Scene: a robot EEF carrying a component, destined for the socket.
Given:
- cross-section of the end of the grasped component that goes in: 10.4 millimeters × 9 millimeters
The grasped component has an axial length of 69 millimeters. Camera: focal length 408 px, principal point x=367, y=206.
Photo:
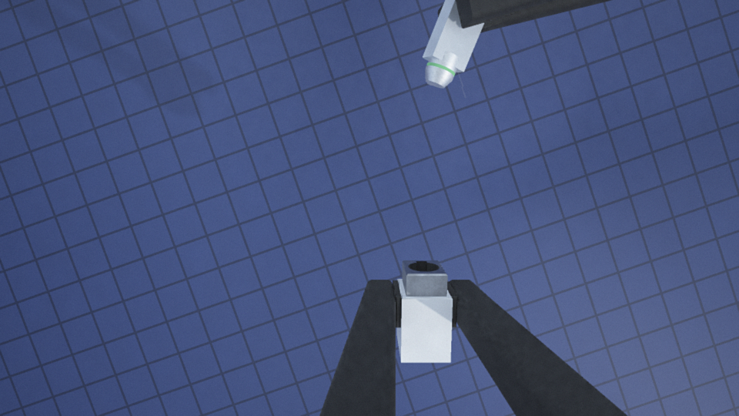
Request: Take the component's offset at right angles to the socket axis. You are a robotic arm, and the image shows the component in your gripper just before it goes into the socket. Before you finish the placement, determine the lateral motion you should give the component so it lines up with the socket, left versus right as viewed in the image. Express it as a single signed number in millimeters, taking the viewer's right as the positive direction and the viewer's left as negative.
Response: -2.1 mm
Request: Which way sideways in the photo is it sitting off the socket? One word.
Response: right
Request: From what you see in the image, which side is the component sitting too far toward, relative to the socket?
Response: The right
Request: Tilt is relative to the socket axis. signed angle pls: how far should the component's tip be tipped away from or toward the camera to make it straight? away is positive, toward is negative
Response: +4°
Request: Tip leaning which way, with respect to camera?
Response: Toward the camera.
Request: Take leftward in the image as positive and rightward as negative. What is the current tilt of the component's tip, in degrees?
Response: 21°
